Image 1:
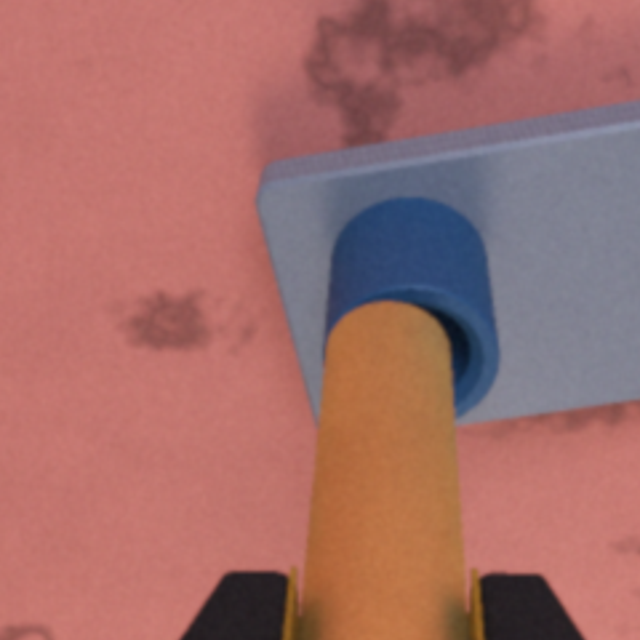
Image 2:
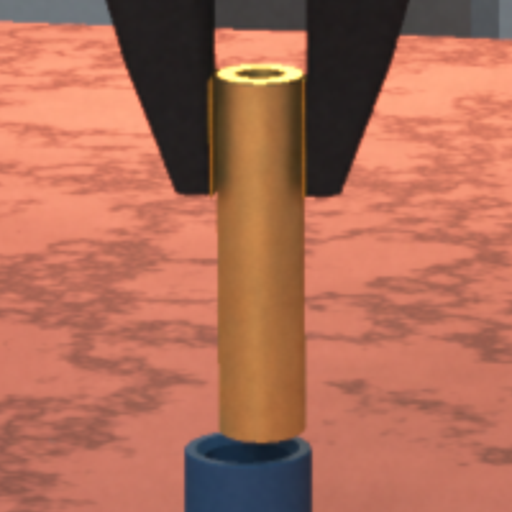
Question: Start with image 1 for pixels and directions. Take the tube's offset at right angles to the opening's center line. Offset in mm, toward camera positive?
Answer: 5.9 mm

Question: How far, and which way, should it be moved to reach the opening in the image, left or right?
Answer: 3.7 mm right

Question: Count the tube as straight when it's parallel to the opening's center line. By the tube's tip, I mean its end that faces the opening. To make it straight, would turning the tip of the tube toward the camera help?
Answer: Yes

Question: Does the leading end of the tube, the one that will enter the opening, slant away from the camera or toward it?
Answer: away
